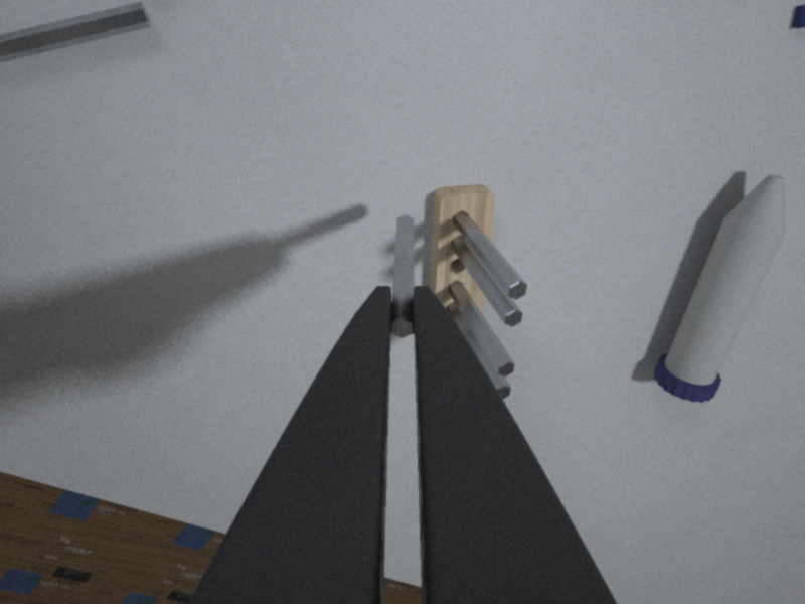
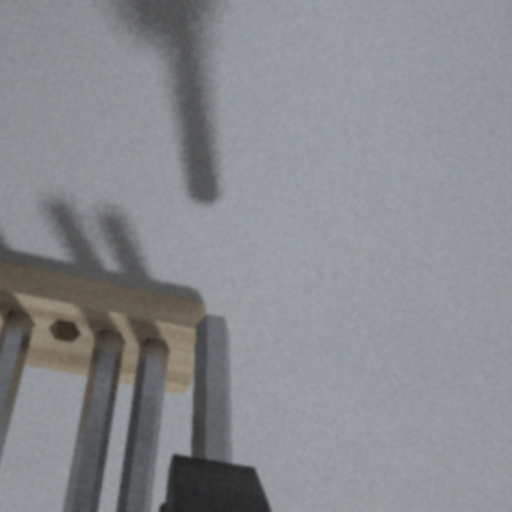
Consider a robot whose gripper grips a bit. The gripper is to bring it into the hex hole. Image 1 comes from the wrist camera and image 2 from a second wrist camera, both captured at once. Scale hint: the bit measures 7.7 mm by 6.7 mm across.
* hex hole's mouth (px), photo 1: [457, 266]
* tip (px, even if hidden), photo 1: [405, 222]
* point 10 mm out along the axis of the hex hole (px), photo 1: [464, 276]
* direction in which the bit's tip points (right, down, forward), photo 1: [0.02, -0.54, 0.84]
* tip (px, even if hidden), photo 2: [212, 327]
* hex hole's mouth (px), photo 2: [64, 331]
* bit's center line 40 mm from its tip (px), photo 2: [211, 432]
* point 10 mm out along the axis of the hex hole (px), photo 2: [58, 359]
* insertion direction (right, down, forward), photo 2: [0.06, -0.76, 0.64]
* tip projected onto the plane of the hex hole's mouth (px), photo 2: [216, 269]
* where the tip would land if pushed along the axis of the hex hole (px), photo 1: [394, 204]
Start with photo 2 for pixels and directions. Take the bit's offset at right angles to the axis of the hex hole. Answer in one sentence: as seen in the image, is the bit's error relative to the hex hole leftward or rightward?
Its error is rightward.
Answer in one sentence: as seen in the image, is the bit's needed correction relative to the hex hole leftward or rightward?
Its needed correction is leftward.
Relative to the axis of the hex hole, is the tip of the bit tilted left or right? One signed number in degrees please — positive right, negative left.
0
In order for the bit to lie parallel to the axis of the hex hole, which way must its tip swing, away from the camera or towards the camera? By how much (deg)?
towards, 14°
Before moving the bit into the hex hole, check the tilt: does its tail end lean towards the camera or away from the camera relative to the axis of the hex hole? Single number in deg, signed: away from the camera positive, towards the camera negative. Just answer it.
-14
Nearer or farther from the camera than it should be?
nearer
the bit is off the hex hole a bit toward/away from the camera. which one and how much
toward, 28.3 mm
